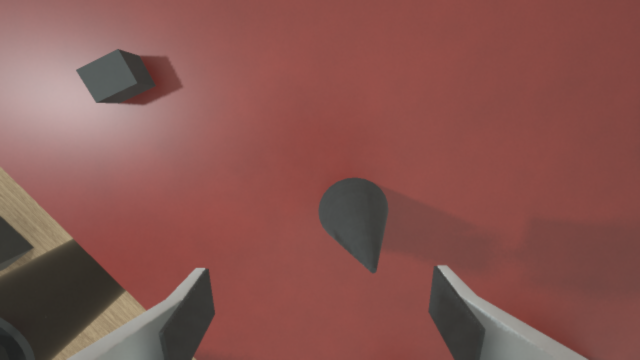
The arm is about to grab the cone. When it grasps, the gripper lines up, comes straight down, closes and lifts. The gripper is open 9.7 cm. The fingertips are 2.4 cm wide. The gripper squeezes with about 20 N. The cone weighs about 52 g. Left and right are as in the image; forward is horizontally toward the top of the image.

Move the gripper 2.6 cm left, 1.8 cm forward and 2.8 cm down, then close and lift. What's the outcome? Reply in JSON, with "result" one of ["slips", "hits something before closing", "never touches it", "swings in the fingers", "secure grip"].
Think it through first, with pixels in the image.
Open fingertips: [181, 226] and [363, 224]
Their height above the table: 5.5 cm
Way in: a finger hits the cone at [372, 260].
Answer: {"result": "hits something before closing"}

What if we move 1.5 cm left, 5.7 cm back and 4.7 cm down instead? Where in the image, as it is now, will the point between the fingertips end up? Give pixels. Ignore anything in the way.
[299, 313]

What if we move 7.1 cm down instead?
[320, 221]
